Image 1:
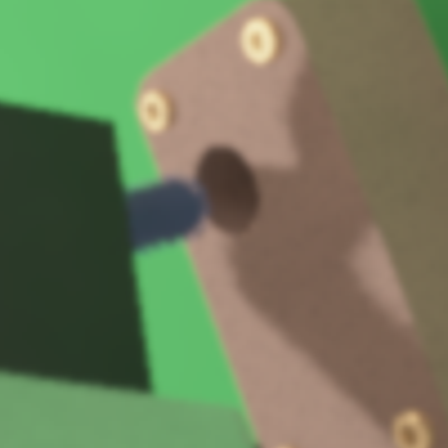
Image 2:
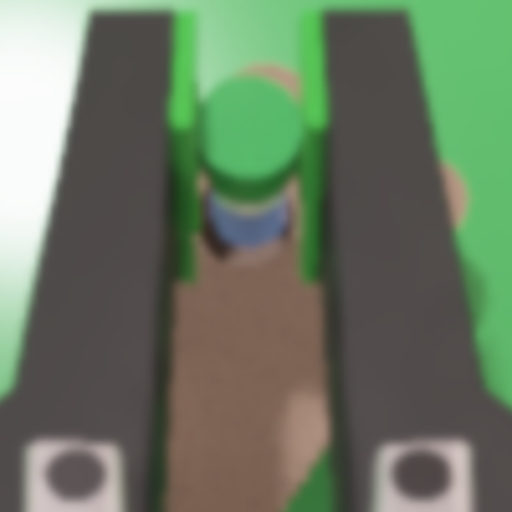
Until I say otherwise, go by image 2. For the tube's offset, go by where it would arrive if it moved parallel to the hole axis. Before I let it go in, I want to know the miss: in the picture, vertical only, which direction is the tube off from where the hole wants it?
Down
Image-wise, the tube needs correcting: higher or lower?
Higher
